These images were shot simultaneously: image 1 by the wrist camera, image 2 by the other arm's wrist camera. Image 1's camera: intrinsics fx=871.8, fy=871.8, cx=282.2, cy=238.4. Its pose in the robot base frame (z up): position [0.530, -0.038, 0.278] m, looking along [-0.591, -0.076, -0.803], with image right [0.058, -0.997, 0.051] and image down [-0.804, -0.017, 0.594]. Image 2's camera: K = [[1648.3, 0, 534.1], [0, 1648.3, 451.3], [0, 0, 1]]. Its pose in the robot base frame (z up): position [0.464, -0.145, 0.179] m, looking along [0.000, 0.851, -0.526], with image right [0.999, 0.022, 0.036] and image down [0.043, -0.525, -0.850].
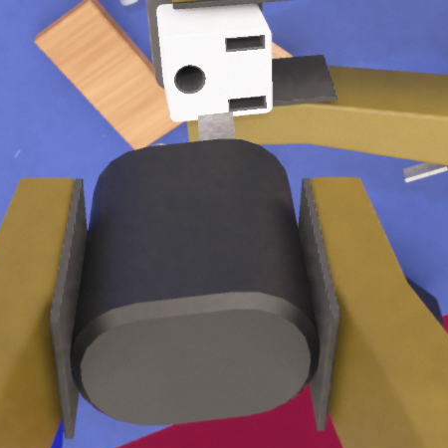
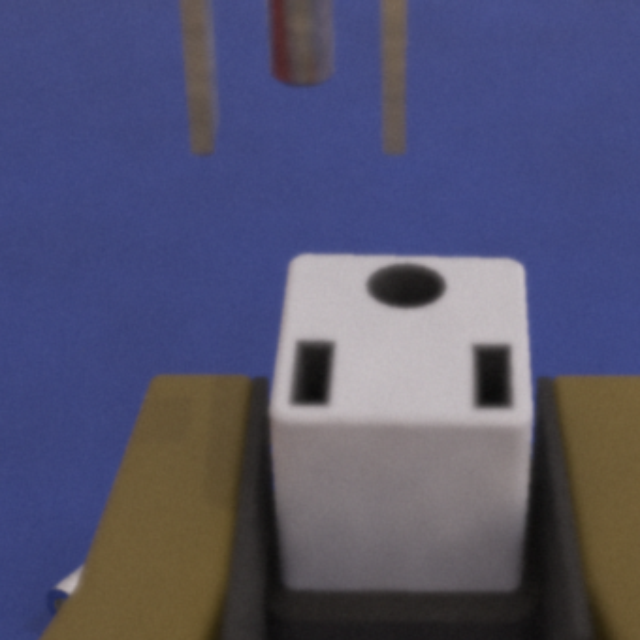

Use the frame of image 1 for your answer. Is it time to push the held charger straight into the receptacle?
No. Tilt the held charger's back end 6° right, pivoting on its tip. Twist it 4° clockwise, as seen from its back end. Shift the held charger 8.8 mm right and 6.0 mm towards the camera. Then slide it straight in.
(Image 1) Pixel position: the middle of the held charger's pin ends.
(192, 149)
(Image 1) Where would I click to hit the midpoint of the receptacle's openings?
(220, 76)
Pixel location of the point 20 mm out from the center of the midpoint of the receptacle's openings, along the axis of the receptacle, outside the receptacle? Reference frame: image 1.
(236, 125)
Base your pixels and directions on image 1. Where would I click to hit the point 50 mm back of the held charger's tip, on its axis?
(196, 331)
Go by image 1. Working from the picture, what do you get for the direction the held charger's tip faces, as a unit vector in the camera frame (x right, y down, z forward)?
[-0.09, -0.59, 0.80]
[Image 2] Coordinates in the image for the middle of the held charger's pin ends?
(301, 109)
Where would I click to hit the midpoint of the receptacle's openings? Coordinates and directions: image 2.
(404, 331)
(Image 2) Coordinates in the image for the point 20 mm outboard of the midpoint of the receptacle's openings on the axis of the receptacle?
(404, 83)
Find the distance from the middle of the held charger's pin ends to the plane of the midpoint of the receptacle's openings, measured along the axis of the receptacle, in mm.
13.7 mm
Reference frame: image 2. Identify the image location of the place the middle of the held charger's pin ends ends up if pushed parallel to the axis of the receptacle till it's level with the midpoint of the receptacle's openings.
(308, 270)
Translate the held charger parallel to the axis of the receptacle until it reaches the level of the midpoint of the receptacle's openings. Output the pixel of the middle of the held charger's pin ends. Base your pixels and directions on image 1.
(184, 115)
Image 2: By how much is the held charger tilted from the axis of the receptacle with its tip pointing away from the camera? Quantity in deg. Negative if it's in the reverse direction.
-6
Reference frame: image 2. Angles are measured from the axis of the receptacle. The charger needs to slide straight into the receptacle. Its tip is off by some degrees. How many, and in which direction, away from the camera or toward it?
6 degrees, toward the camera.
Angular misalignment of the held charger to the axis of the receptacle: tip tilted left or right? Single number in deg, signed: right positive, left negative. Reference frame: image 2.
0
